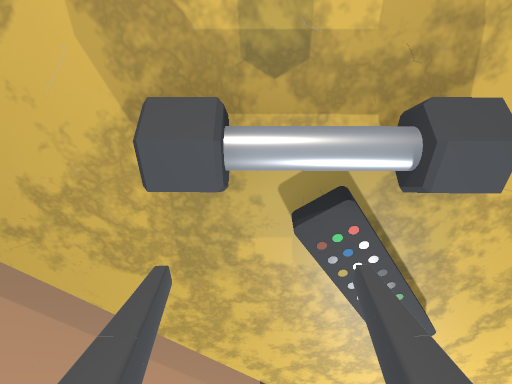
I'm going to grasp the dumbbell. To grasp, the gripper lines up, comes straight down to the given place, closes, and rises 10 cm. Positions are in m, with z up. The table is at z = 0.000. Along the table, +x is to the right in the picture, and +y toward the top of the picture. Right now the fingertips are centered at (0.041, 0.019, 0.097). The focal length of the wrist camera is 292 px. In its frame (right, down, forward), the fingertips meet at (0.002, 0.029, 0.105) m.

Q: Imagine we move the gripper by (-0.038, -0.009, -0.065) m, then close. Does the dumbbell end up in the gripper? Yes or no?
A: No

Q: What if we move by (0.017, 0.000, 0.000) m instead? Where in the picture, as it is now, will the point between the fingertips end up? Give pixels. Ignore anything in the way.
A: (309, 273)
